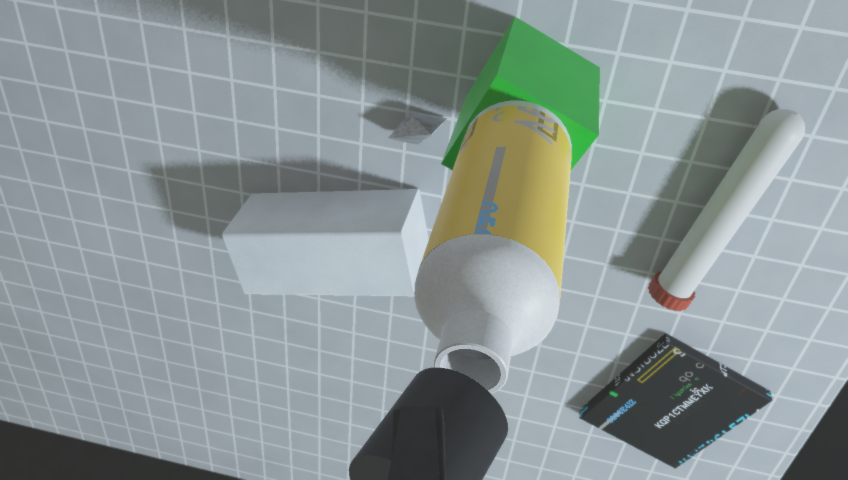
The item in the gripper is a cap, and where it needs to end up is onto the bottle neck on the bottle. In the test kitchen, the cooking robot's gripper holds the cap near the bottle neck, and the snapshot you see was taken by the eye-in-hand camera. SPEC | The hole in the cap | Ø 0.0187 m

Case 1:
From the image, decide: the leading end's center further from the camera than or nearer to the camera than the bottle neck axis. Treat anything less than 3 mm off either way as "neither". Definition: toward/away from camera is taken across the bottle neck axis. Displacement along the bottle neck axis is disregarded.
neither
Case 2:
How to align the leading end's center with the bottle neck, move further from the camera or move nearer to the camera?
further
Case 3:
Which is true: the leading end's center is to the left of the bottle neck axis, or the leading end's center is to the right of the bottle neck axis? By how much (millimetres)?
0.7 mm left
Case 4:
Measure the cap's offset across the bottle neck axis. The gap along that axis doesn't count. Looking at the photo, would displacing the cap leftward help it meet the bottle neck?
No
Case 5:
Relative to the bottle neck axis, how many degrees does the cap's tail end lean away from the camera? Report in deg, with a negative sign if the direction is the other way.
+3
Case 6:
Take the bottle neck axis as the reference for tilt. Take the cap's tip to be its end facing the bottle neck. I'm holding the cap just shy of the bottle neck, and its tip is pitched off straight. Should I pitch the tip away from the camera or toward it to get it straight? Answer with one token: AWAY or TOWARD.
AWAY
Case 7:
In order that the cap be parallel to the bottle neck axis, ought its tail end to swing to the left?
no
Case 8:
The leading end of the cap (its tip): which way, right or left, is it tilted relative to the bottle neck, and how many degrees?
Right, 17°
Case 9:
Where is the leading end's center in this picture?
(459, 408)
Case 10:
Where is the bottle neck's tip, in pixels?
(470, 371)
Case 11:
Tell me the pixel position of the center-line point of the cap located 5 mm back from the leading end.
(448, 424)
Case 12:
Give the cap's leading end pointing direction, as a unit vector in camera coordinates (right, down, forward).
[0.49, -0.54, 0.69]
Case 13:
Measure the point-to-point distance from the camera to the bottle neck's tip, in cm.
16.6 cm
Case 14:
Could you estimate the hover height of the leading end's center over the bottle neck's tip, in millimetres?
12.9
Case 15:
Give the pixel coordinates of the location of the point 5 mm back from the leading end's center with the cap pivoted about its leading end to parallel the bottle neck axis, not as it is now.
(455, 426)
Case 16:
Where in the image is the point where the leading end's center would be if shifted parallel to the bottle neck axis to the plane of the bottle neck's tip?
(468, 364)
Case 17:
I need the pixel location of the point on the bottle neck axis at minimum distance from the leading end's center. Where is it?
(461, 414)
